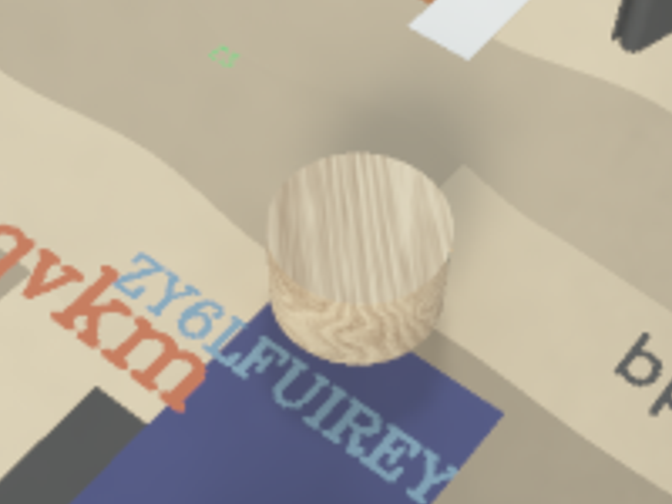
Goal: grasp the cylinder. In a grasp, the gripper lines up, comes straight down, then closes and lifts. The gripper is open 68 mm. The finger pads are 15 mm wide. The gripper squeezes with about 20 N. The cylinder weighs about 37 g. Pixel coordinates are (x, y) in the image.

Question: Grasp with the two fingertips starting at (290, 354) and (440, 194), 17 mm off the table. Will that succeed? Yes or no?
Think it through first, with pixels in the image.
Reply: Way in: clear.
The fingers overlap it by 14 mm from their tips.
Width at the pads: 49 mm
Once gripped, the pads press on it head-on.
Weight: about 37 g
Center of mass: (358, 258), 6 mm horizontally from the middle of where it's gripped
The pads can hold that.
Answer: Yes
